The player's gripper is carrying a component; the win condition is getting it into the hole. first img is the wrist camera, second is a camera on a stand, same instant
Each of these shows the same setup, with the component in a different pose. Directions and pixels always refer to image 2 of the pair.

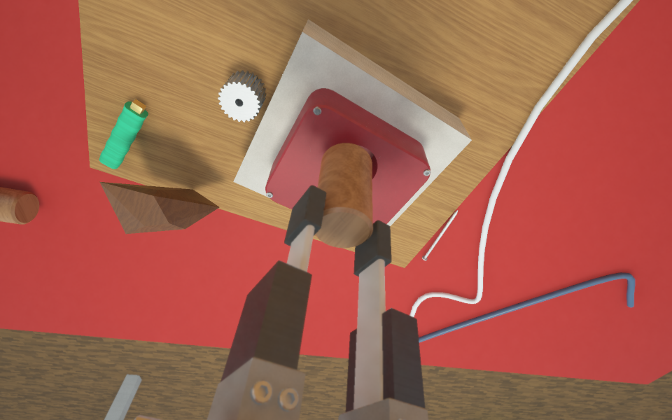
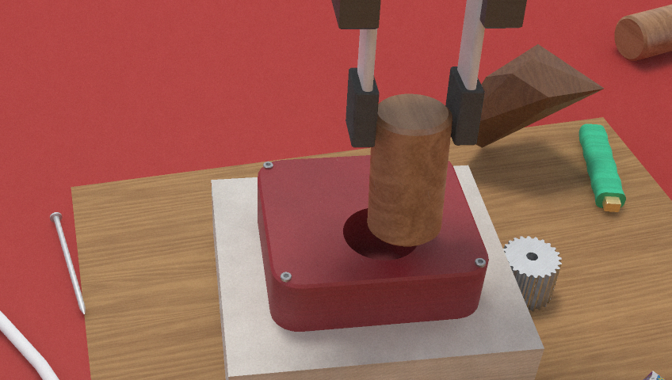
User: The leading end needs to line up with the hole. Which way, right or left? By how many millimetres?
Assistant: Left, 9 mm
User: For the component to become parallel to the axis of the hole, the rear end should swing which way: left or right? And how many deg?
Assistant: Right, 3°
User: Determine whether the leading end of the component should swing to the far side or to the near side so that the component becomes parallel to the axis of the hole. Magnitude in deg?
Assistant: Far side, 6°
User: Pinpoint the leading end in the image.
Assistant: (404, 226)

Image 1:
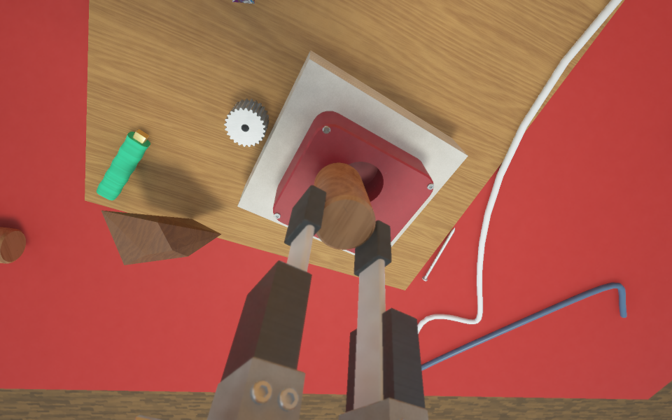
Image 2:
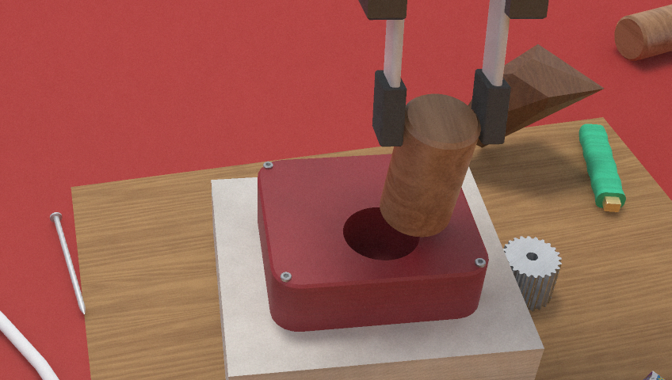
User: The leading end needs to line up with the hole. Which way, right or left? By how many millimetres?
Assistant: Left, 13 mm
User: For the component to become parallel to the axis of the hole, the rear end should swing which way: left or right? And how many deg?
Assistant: Left, 5°
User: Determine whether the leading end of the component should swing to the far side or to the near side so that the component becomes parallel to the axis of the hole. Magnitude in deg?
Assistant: Near side, 6°
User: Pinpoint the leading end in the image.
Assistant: (414, 211)

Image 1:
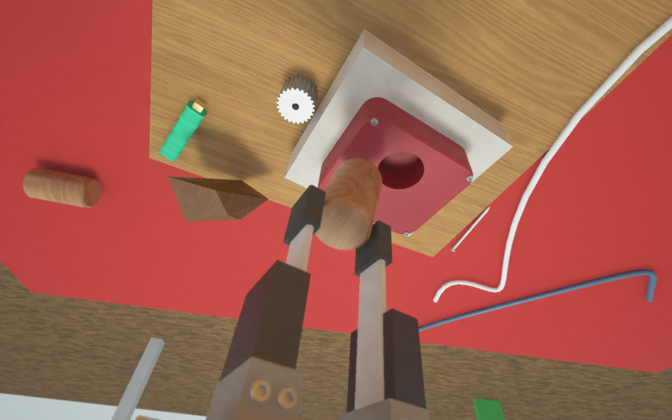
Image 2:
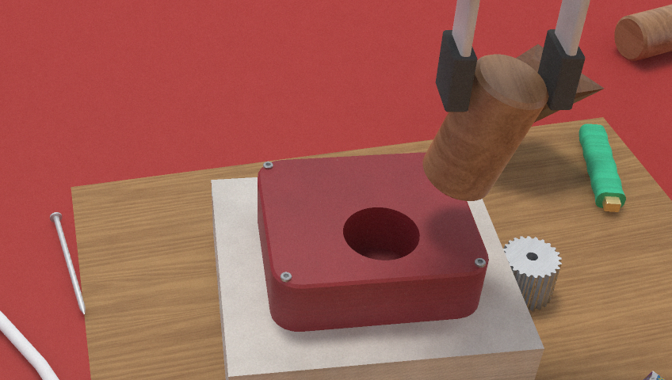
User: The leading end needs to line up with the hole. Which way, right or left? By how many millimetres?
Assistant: Left, 27 mm
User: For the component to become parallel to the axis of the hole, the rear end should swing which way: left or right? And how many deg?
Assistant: Left, 16°
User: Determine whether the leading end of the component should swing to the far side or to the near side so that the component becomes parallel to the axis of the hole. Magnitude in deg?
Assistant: Near side, 3°
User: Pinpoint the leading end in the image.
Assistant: (455, 176)
